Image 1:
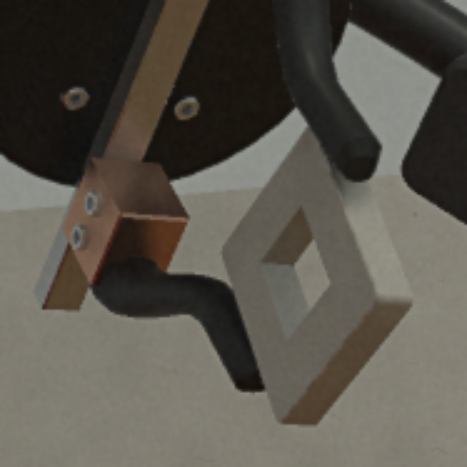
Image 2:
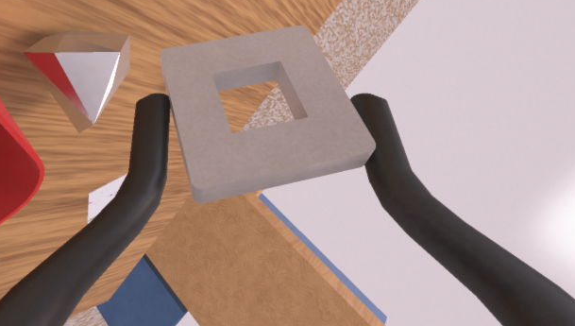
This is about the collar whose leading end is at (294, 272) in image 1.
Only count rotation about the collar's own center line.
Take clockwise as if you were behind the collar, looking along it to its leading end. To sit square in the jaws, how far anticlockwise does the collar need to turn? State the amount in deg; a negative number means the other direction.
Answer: -13
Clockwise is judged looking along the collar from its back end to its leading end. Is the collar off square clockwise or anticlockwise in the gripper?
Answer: anticlockwise
